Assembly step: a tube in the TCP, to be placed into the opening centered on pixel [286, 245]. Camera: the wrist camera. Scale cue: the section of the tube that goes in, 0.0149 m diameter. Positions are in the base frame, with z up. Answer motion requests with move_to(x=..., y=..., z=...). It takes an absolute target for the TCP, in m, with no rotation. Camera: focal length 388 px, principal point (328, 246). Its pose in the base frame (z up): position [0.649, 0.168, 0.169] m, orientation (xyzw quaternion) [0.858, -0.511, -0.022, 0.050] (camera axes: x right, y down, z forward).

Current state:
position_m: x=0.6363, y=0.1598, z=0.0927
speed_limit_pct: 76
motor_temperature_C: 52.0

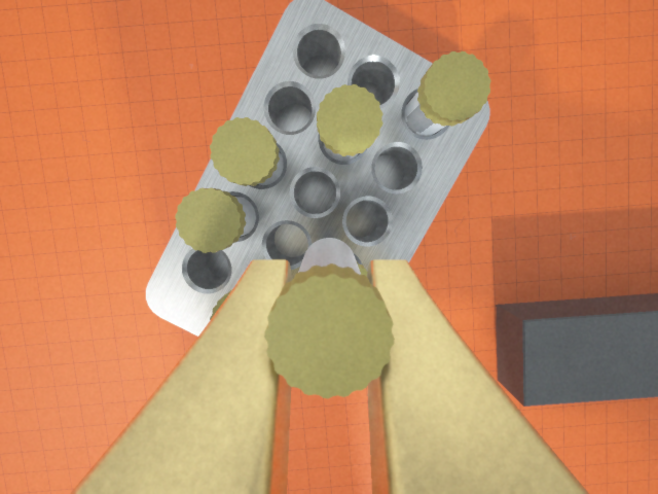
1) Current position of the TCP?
x=0.6363, y=0.1598, z=0.0927

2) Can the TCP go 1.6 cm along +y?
move_to(x=0.6363, y=0.1758, z=0.0927)
